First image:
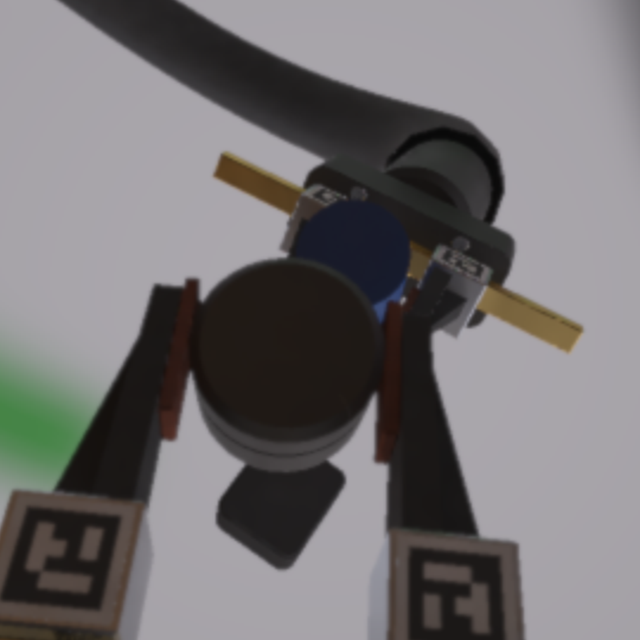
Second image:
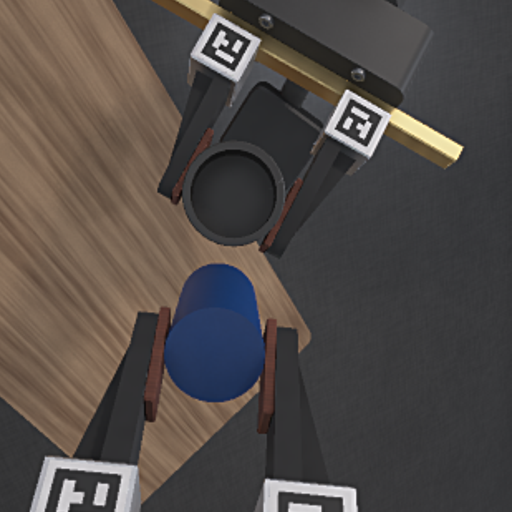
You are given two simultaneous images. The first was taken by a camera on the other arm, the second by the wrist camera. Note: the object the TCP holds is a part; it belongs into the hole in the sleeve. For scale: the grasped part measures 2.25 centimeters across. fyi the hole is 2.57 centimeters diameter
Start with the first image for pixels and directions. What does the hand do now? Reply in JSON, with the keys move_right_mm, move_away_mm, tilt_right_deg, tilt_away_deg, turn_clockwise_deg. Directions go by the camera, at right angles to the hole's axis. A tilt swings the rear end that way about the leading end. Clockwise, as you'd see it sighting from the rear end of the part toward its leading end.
{"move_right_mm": -8.0, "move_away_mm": -30.4, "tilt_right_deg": -4, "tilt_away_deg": -9, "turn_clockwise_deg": 0}
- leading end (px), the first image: (353, 253)
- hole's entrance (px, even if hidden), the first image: (282, 387)
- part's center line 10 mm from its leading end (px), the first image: (352, 267)
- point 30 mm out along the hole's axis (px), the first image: (278, 428)
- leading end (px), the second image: (218, 300)
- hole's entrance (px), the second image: (233, 194)
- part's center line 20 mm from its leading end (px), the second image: (216, 320)
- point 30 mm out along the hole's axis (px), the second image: (235, 183)
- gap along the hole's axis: 2.5 mm
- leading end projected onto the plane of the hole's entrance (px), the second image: (218, 299)
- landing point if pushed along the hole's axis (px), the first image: (355, 247)
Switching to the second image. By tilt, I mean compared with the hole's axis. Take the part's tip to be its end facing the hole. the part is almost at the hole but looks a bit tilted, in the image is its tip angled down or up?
its tip is angled up.
